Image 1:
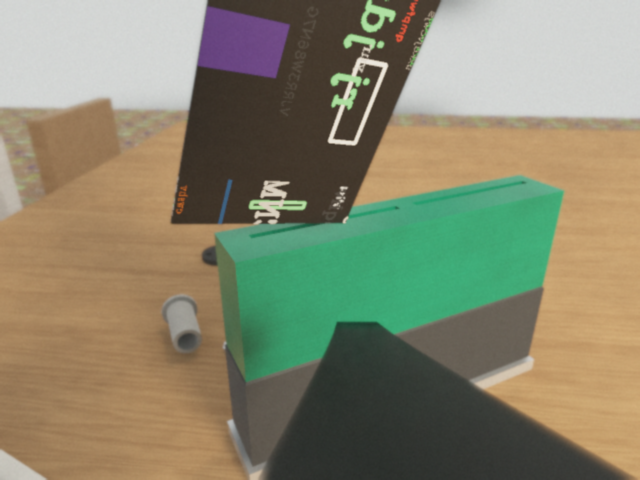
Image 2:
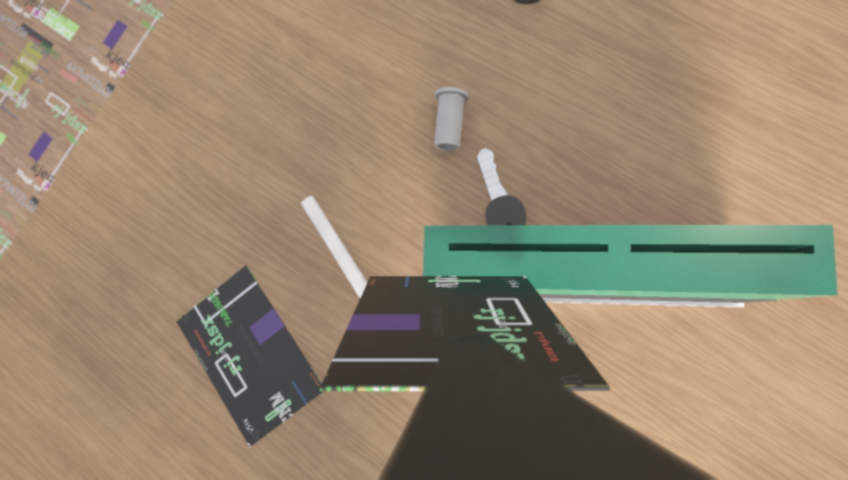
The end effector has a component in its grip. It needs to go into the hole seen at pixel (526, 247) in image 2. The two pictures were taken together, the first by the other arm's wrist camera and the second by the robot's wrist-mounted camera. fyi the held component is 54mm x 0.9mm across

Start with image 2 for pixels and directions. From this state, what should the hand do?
Tilt the component's upper end 11° to the left and 18° toward the top of the picture, pivoting on its tip. Move the component 26.9 mm to the right and 10.9 mm toward the top of the picture. Then slide it straight in.
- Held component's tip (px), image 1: (265, 223)
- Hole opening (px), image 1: (328, 220)
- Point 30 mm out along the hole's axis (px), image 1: (329, 132)
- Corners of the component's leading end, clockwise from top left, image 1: (175, 222), (340, 221), (341, 223), (176, 225)
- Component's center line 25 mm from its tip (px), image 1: (289, 147)
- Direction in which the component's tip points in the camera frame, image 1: [-0.31, 0.76, 0.57]
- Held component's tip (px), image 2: (447, 277)
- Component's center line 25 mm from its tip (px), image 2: (450, 297)
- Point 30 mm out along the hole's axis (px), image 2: (524, 235)
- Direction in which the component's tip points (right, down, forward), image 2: [0.00, -0.18, 0.98]
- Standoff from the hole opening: 8.9 mm
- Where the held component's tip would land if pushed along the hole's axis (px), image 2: (451, 279)
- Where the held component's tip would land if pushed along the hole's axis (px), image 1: (267, 250)
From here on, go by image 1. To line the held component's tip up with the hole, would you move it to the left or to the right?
Right
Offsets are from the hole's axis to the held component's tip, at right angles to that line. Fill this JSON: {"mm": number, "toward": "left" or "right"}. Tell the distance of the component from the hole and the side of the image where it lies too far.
{"mm": 19.6, "toward": "left"}
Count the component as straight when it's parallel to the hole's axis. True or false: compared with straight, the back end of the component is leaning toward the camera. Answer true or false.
true
